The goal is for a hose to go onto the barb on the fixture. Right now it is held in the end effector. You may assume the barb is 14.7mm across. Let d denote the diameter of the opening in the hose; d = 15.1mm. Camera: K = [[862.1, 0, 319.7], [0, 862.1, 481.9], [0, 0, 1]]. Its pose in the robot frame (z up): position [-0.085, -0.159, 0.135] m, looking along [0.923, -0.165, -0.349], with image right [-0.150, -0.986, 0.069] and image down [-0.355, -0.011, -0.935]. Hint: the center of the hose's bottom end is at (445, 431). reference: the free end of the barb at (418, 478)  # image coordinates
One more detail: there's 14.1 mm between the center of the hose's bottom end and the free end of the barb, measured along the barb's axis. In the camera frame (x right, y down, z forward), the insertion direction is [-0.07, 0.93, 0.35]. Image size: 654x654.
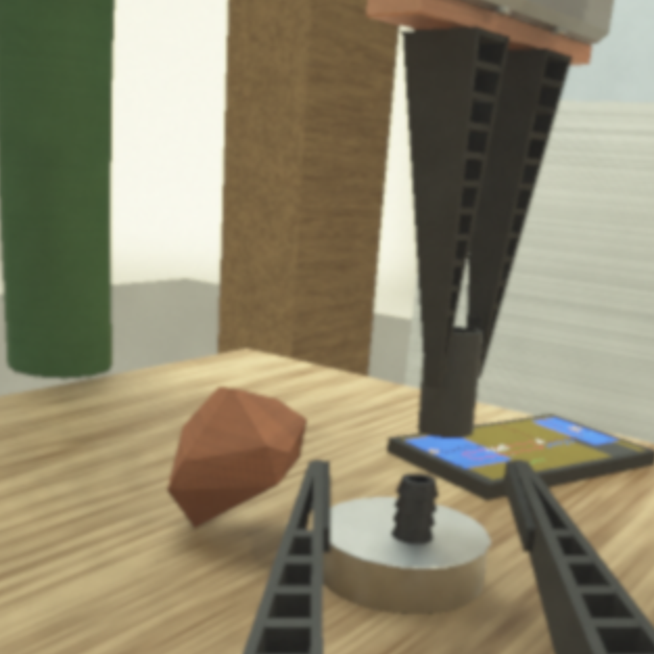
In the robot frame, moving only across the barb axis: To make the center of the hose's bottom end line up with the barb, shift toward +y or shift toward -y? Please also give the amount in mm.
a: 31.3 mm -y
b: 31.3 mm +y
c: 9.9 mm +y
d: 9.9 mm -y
c
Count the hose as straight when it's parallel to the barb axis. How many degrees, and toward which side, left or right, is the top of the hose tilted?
2 degrees, left
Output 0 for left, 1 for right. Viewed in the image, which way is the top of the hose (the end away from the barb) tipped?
0
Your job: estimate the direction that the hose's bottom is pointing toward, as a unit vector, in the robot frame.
[-0.03, -0.03, -1.00]
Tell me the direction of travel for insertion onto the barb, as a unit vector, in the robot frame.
[0.00, 0.00, -1.00]
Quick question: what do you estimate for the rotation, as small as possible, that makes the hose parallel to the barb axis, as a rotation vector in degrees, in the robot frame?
[2, -2, 0]
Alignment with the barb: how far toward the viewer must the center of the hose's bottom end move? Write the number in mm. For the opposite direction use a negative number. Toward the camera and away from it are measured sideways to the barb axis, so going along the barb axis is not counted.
11.3
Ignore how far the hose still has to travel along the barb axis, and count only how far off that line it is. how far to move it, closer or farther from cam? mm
closer, 11.3 mm
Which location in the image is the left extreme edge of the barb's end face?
(401, 476)
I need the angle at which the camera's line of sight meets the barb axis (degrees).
70
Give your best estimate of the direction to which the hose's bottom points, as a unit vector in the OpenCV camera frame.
[-0.04, 0.95, 0.32]
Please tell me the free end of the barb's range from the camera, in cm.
29.0 cm
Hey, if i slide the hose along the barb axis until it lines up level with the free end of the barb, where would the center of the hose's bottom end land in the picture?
(440, 470)
